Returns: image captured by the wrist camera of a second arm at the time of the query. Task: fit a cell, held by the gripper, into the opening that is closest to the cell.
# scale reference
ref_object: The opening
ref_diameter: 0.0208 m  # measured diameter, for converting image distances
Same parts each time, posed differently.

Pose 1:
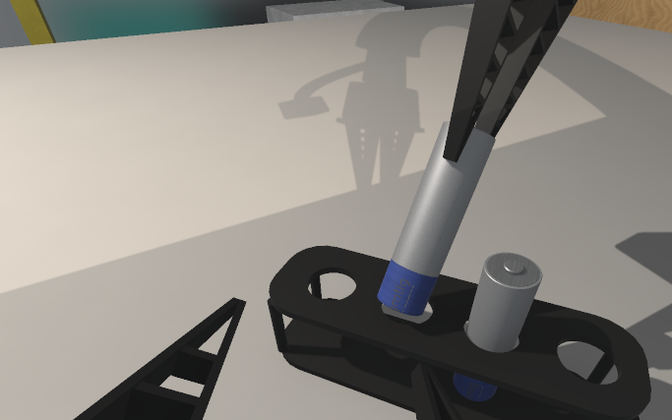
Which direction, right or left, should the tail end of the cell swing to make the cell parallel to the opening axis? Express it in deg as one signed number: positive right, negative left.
-15.2
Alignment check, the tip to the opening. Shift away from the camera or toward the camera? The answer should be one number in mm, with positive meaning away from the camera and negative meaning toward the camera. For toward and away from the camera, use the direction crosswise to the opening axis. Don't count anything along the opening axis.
7.1
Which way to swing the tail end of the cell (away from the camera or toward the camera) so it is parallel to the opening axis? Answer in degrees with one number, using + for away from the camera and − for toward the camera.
-28.2
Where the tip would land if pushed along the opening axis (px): [398, 317]

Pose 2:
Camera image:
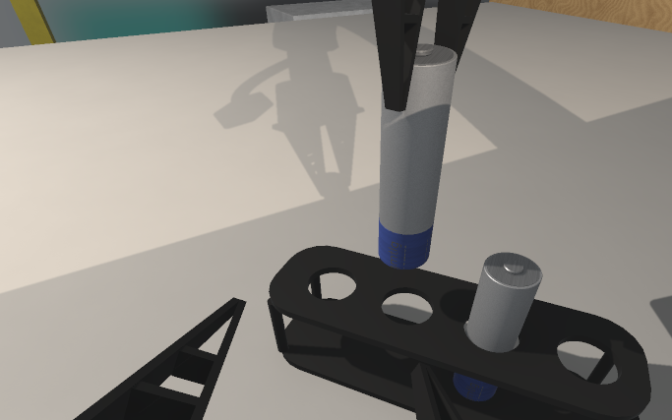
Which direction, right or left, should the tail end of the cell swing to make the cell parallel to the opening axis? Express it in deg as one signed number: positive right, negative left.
0.5
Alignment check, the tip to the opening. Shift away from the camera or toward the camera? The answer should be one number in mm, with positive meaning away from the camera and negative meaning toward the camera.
-1.9
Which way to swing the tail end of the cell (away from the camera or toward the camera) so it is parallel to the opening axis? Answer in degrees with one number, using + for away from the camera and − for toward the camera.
3.2
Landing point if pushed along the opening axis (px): [399, 301]

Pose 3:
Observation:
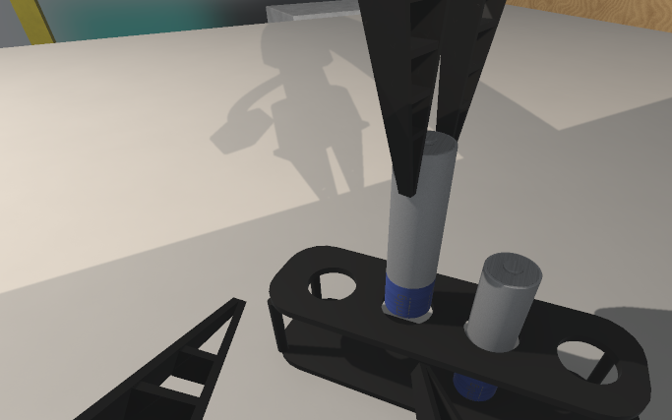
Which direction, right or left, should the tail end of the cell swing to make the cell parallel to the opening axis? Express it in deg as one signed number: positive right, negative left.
0.0
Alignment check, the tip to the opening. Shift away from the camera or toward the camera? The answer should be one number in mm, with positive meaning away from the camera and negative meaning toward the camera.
0.0
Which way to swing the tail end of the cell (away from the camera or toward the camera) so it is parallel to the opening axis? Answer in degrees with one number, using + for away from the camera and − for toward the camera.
0.0
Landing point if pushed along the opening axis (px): [407, 305]

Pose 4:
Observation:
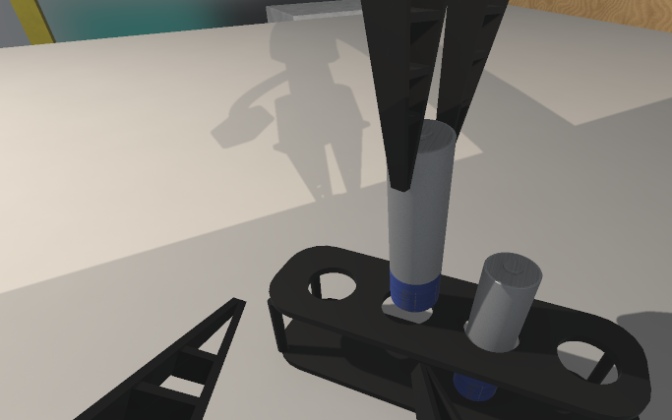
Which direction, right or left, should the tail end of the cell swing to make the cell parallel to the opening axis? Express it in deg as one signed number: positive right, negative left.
3.2
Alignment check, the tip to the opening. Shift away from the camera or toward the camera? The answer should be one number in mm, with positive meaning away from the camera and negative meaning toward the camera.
1.0
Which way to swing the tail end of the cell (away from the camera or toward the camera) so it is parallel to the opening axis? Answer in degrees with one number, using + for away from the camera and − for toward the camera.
6.8
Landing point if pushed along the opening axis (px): [412, 307]

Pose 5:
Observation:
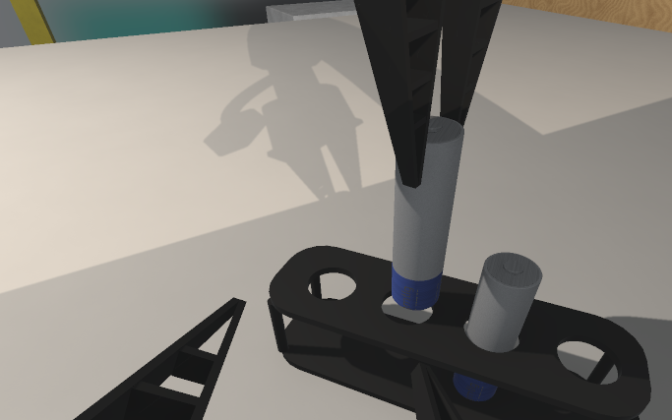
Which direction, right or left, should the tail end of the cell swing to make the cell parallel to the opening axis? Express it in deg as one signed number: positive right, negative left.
1.4
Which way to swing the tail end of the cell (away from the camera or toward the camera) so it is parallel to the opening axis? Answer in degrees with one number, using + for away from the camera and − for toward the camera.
2.7
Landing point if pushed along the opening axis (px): [413, 305]
